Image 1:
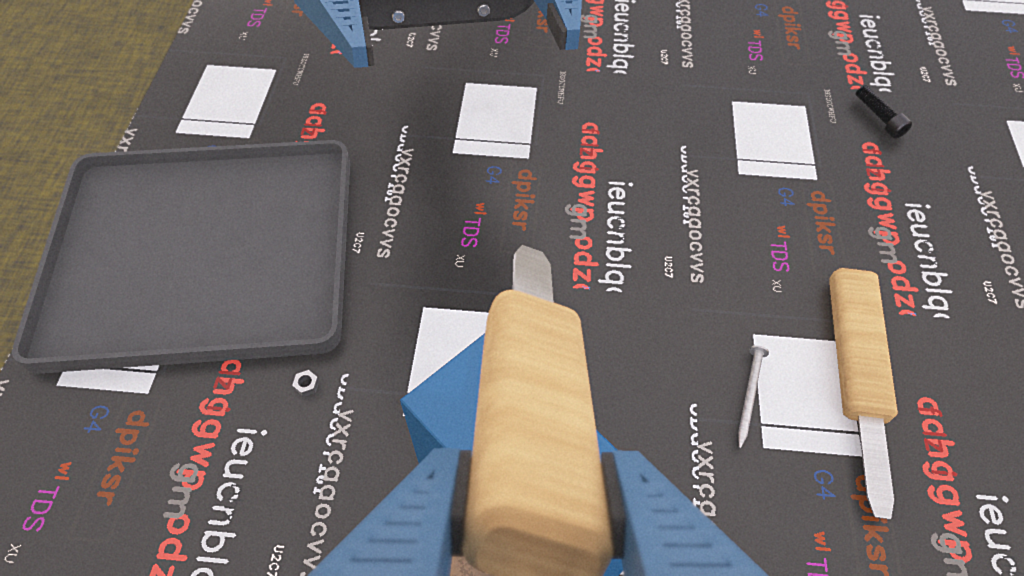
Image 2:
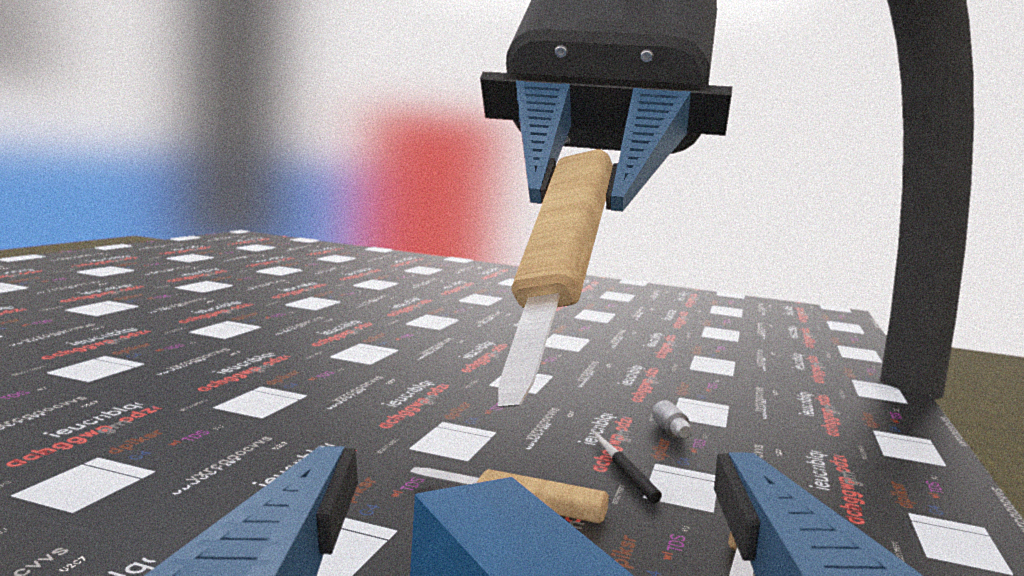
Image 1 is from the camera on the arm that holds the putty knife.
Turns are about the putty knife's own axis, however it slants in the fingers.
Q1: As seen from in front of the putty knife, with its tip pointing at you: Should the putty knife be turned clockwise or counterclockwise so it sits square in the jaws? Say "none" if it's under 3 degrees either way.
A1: Clockwise
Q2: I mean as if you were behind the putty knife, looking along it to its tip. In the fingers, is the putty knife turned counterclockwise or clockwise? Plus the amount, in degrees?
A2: Clockwise, 19.7 degrees
